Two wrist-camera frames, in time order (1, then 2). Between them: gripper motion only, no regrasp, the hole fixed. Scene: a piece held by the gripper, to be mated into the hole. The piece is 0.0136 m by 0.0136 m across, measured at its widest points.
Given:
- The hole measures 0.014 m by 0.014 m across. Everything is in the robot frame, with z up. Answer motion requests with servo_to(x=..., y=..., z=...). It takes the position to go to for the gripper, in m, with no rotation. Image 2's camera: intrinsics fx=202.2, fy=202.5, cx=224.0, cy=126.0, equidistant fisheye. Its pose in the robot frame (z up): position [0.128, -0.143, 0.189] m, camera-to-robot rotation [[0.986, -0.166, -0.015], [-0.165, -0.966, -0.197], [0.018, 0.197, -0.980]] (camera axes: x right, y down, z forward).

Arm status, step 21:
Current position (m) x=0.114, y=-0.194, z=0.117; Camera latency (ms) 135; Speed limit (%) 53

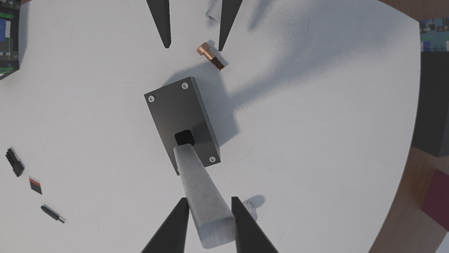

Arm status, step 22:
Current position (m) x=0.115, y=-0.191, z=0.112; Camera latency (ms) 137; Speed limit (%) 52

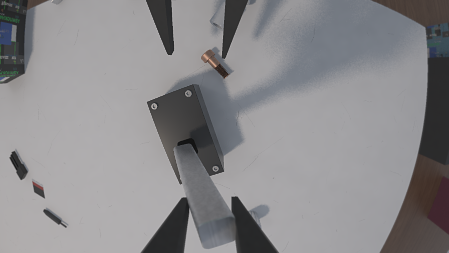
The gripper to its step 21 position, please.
servo_to(x=0.114, y=-0.194, z=0.117)
